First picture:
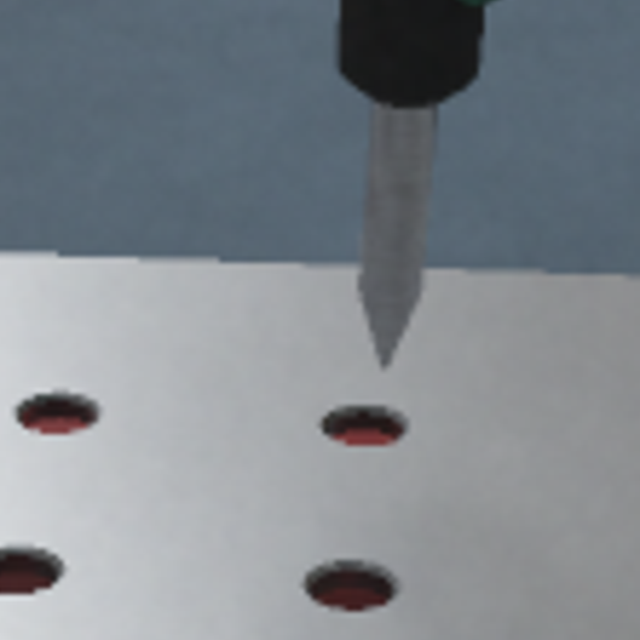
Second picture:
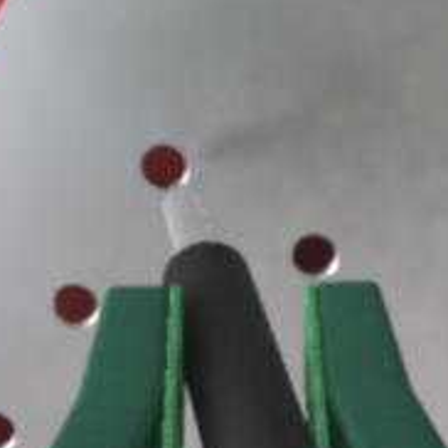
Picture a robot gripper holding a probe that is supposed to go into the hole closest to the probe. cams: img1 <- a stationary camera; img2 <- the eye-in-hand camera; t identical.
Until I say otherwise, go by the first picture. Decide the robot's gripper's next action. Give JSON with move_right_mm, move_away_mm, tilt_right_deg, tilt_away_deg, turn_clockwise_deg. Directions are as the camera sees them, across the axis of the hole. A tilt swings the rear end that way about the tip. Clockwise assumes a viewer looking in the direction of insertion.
{"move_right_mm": -1.5, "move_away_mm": 1.6, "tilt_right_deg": -2, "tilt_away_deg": 10, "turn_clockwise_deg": 0}
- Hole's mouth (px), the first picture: (365, 425)
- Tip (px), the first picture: (384, 365)
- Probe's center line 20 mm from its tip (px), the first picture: (398, 186)
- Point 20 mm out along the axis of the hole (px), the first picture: (372, 233)
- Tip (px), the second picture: (175, 182)
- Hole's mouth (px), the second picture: (163, 168)
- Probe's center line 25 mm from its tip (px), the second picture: (198, 255)
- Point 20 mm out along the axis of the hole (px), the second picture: (158, 216)
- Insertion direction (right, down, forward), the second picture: [-0.01, -0.44, 0.90]
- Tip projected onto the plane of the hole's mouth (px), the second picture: (177, 165)
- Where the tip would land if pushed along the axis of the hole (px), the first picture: (381, 433)
